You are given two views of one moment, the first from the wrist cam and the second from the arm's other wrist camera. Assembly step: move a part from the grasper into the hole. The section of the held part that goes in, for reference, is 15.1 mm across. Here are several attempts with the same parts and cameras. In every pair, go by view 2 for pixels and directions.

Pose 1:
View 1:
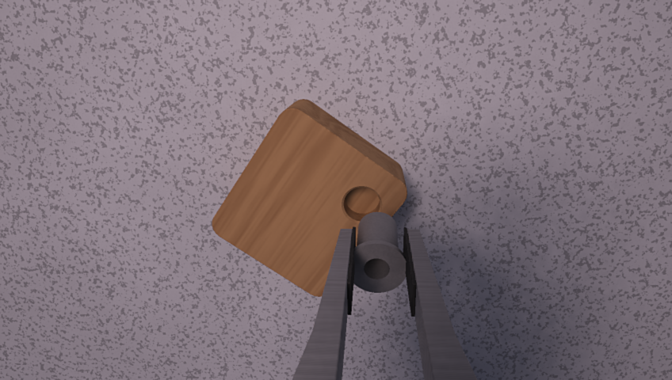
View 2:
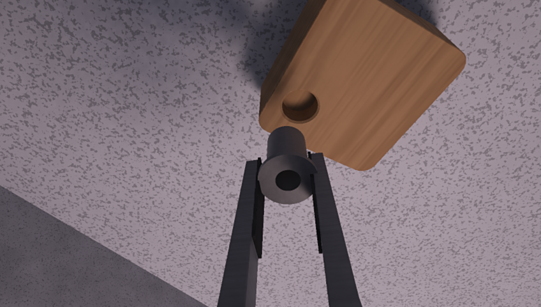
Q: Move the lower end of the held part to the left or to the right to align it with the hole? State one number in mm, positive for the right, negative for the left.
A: 7

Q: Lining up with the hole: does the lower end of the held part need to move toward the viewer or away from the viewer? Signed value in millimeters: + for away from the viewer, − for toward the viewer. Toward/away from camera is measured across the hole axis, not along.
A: -1

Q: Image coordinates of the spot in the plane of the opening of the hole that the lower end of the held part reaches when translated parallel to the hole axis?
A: [285, 109]

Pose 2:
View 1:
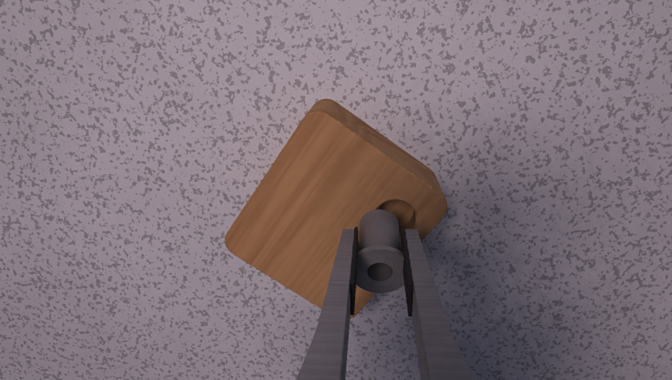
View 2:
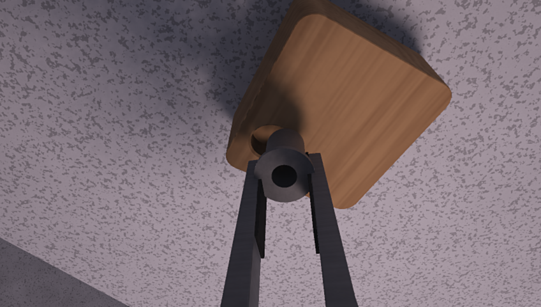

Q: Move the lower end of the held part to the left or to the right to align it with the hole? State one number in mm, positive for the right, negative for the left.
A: -6

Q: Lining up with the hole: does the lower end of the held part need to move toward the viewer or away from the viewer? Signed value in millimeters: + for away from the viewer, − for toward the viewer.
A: 1

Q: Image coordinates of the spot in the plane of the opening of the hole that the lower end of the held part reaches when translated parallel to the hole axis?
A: [285, 140]

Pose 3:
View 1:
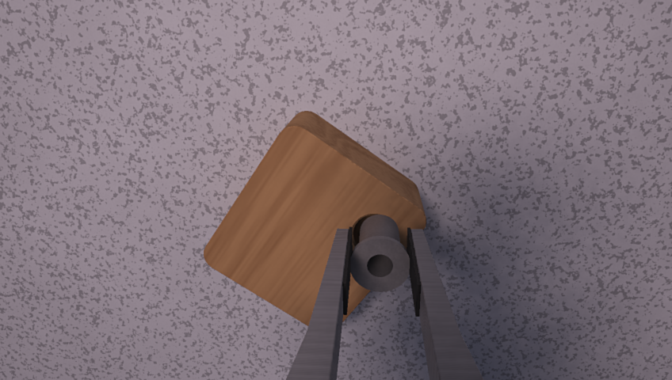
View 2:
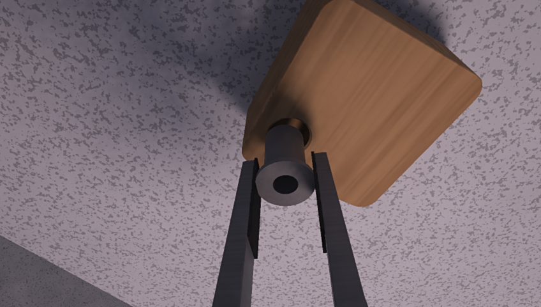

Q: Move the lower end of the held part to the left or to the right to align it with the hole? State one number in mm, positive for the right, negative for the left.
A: 2

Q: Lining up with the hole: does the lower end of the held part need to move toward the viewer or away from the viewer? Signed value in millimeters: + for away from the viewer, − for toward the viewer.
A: -1

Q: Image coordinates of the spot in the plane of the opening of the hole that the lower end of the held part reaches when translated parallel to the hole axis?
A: [284, 140]

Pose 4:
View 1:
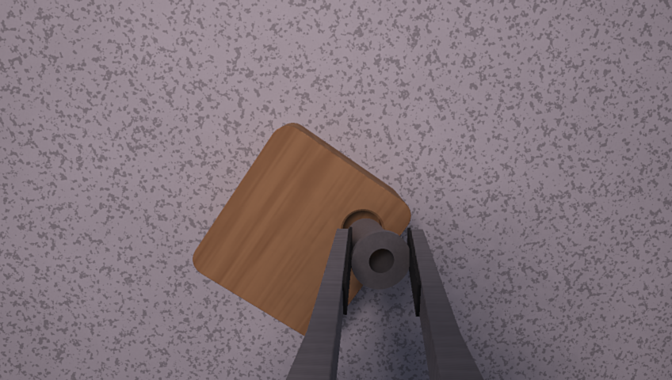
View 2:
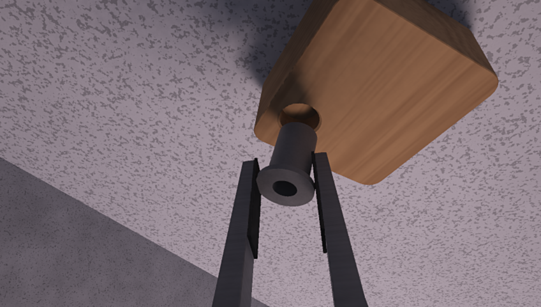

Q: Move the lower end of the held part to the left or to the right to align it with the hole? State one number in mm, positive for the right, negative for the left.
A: 0

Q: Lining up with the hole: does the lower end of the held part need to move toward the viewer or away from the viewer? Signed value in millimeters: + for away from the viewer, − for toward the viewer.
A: 0

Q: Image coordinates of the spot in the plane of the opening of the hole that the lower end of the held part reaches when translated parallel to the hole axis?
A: [299, 121]
